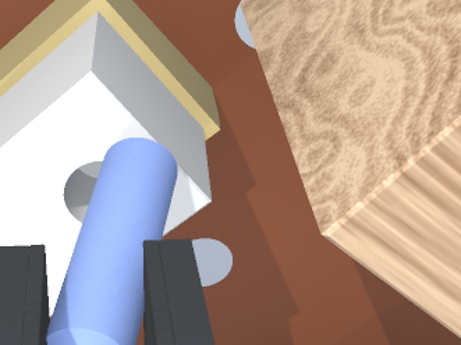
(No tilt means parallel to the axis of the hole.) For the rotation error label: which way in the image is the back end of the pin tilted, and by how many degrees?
Left, 9°
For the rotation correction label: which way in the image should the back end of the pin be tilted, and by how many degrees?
Right, 9°
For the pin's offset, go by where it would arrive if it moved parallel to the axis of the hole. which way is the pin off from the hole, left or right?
right
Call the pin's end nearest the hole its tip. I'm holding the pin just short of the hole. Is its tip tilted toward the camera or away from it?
Toward the camera.
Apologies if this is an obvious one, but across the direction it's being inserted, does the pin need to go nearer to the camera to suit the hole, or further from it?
further
